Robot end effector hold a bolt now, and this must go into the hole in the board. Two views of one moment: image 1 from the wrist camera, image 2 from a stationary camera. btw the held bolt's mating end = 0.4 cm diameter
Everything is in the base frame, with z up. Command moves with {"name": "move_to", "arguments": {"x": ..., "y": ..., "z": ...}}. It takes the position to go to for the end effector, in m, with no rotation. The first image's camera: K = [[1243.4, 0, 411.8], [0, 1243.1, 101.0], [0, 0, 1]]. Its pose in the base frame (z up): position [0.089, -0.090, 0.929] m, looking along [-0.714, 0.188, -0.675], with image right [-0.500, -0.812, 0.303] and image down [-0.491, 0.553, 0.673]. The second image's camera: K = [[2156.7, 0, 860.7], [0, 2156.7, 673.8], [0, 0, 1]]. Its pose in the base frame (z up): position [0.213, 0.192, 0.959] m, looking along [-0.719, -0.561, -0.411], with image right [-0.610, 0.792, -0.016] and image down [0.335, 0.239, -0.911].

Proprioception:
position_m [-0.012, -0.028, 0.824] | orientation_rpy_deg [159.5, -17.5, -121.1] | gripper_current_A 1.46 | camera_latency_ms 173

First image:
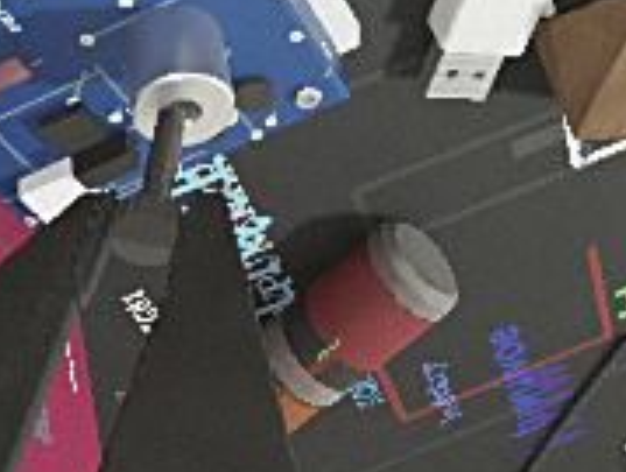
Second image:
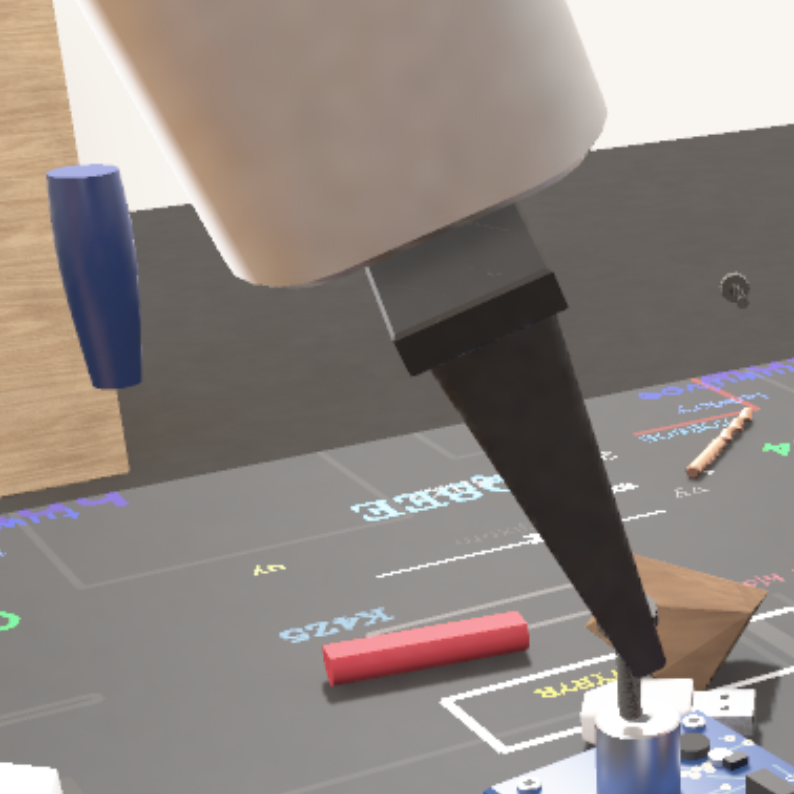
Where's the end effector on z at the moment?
0.824 m

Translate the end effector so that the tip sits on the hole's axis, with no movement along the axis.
{"name": "move_to", "arguments": {"x": -0.014, "y": -0.028, "z": 0.824}}
